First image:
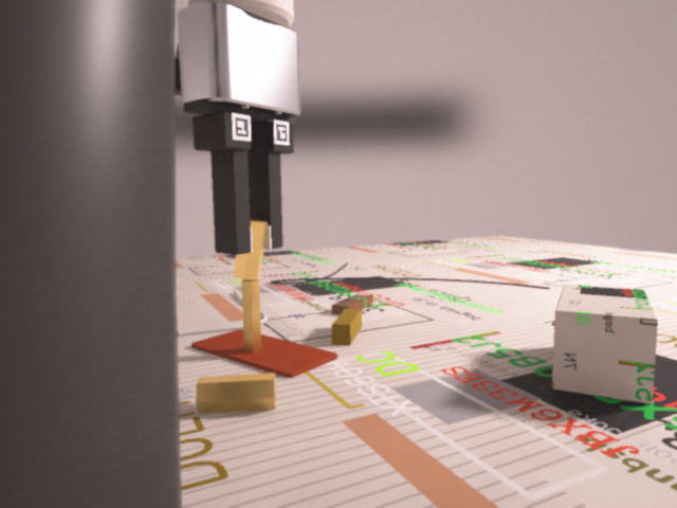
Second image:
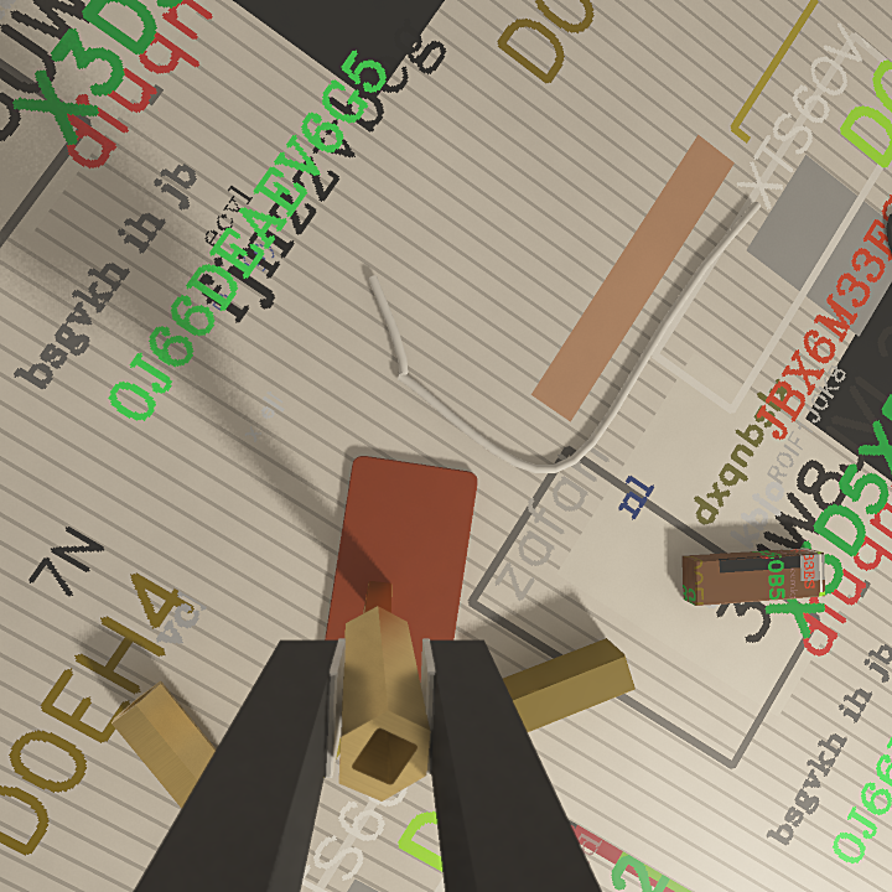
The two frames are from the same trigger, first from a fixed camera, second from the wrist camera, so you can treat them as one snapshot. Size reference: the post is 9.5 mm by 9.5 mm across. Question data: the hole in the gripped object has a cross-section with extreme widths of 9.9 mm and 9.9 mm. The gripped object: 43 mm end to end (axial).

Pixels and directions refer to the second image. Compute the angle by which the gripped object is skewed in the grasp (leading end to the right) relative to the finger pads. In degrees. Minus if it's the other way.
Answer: -5
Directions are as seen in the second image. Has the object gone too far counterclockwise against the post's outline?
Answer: No
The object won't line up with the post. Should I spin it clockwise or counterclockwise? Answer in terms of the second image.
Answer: Spin it 25° counterclockwise.
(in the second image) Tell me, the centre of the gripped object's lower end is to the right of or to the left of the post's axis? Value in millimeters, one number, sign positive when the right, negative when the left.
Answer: 0.5
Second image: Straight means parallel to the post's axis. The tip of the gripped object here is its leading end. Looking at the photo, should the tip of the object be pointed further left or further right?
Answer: It should be pointed further right.
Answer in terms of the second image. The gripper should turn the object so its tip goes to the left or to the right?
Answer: So the tip goes to the right.
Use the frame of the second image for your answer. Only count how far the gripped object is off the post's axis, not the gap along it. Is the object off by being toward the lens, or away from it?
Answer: Toward the lens, 4.4 mm.
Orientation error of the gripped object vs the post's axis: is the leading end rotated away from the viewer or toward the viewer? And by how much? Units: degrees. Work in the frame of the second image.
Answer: Toward, 8°
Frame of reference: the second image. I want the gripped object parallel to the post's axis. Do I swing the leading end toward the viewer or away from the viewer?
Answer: Away
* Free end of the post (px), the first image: (250, 280)
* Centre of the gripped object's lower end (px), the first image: (246, 277)
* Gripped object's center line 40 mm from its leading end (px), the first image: (253, 224)
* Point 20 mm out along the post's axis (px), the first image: (249, 253)
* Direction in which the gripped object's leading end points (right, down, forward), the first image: [-0.16, 0.98, 0.13]
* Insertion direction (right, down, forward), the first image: [0.01, 0.99, 0.13]
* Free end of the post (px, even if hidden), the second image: (373, 651)
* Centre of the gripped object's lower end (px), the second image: (375, 638)
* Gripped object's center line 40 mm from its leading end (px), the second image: (384, 746)
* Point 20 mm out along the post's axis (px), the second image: (369, 686)
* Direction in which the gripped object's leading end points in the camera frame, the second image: [-0.19, -0.15, 0.97]
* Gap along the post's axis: 1.6 mm
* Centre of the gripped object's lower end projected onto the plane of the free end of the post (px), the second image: (376, 636)
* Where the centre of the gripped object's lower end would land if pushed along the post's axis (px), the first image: (246, 279)
